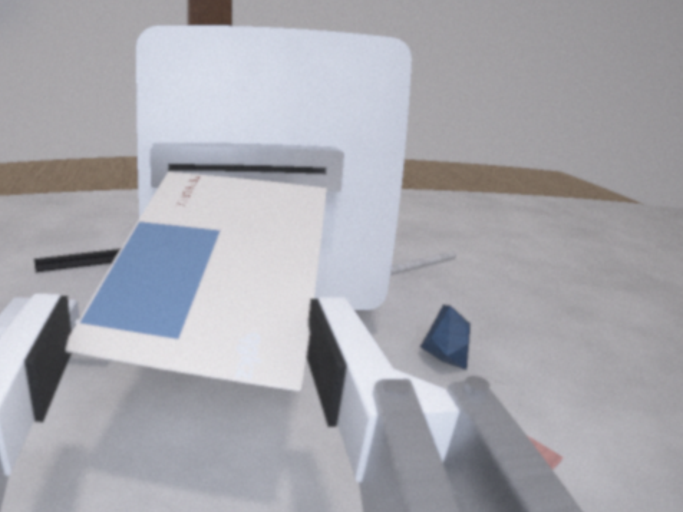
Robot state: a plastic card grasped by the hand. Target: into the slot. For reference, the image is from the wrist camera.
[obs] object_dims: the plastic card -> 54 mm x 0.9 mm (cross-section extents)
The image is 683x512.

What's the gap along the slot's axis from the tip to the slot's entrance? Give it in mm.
Can't tell exactly when looking along the axis: roughly 5 to 25 mm. A look from the side would help.
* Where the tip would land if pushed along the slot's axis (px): (244, 175)
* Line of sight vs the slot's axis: 12°
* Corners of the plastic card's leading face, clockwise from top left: (172, 172), (322, 187), (322, 189), (172, 174)
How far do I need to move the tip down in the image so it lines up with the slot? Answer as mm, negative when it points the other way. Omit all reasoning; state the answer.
-2
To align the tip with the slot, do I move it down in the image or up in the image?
Up
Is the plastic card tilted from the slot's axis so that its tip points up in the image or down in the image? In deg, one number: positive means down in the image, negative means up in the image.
-17
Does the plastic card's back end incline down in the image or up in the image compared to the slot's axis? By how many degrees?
17° down
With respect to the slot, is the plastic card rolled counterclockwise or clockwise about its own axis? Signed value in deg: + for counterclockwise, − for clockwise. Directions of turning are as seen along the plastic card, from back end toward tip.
0
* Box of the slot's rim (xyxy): [167, 163, 326, 174]
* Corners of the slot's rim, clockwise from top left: (167, 163), (326, 167), (326, 174), (167, 171)
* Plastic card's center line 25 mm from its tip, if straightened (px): (252, 197)
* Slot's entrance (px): (248, 168)
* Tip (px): (245, 180)
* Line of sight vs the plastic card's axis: 30°
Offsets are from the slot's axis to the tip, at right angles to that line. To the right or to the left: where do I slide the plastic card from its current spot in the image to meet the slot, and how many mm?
To the right, 1 mm
